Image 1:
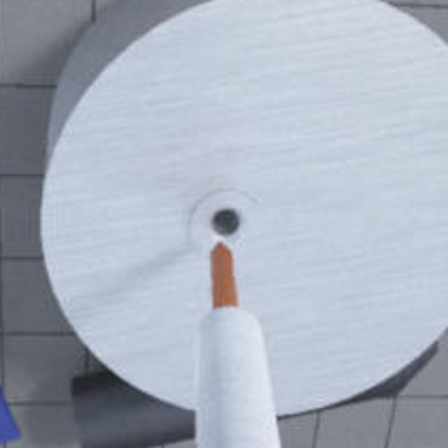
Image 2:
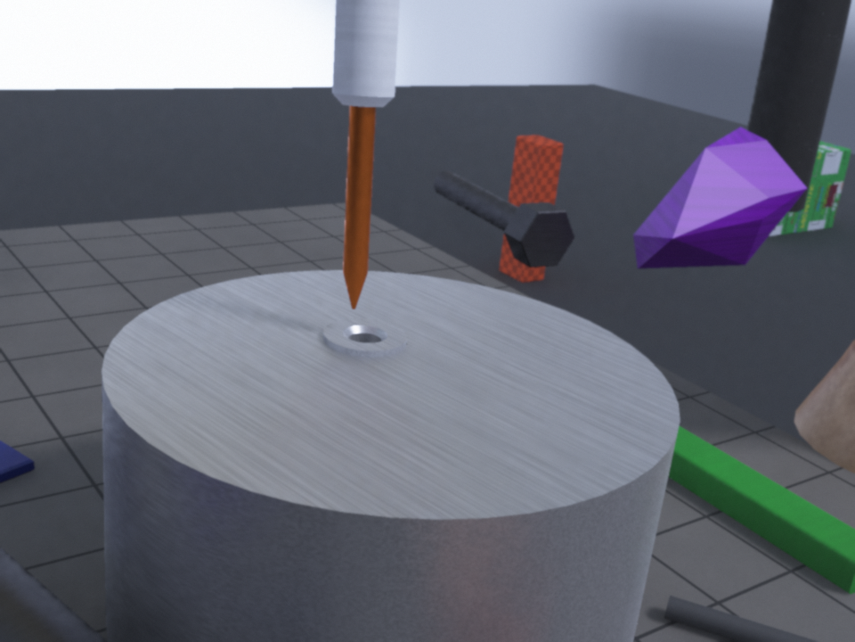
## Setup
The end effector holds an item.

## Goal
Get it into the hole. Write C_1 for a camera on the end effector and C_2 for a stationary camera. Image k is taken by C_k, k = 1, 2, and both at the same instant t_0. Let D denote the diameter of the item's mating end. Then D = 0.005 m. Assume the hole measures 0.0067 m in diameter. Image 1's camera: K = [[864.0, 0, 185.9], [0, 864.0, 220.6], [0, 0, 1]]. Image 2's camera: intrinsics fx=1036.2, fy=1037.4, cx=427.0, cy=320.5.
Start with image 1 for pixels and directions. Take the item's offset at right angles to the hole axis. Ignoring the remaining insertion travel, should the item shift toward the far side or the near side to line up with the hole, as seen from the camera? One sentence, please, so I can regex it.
It should shift toward the near side.
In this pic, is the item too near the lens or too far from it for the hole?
Too far
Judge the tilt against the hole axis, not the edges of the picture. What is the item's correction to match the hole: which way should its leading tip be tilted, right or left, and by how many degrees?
Left, 5 degrees
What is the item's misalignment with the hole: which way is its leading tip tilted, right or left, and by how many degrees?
Right, 5 degrees
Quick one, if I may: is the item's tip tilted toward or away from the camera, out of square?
Away
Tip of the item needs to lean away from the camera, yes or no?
No
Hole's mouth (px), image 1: [226, 225]
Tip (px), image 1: [219, 242]
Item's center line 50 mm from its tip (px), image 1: [230, 360]
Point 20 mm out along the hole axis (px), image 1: [241, 265]
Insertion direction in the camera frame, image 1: [-0.12, -0.42, 0.90]
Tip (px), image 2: [353, 308]
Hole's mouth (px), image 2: [365, 334]
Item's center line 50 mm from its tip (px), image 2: [365, 50]
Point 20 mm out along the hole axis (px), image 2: [373, 239]
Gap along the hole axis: 4.9 mm
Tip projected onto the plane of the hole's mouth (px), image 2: [351, 331]
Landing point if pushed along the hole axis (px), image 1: [216, 232]
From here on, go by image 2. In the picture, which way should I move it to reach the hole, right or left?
right
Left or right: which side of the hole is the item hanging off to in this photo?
left
